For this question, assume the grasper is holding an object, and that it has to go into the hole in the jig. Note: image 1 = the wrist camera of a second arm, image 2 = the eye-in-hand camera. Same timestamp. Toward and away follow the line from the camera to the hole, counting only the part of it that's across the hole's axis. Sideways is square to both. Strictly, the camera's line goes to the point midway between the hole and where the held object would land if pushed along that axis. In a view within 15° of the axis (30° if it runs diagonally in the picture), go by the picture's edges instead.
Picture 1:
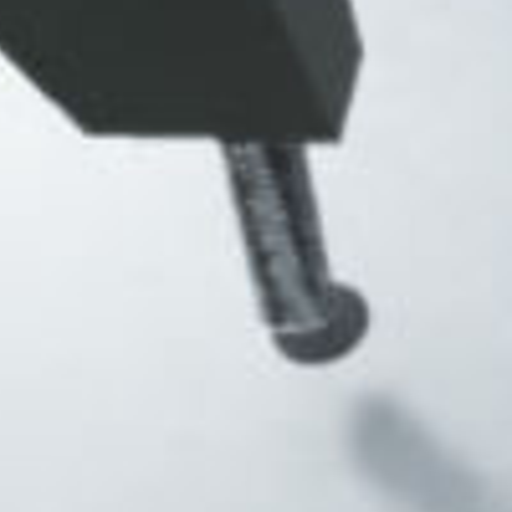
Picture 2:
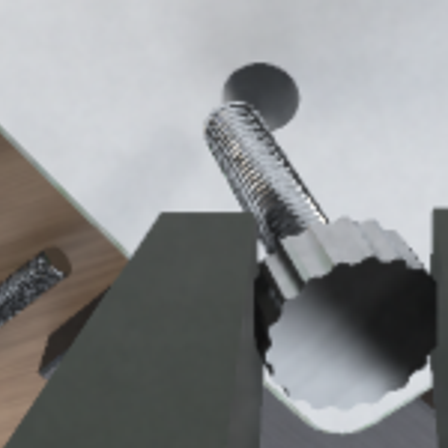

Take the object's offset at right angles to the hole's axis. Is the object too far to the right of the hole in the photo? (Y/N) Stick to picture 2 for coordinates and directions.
N
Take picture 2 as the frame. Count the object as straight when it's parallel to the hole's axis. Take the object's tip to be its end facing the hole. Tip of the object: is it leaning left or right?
Left.
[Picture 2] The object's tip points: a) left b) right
a
